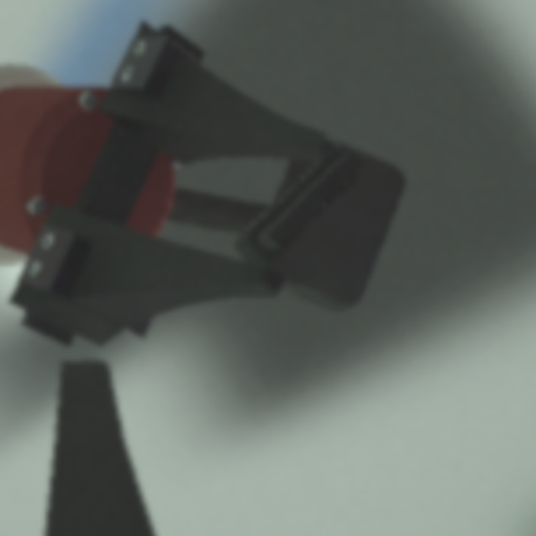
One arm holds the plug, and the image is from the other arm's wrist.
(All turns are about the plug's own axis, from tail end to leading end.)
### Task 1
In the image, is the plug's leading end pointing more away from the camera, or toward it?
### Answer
toward
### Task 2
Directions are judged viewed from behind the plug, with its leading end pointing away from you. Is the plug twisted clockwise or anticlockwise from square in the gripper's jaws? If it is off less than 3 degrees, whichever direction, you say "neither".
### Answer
anticlockwise
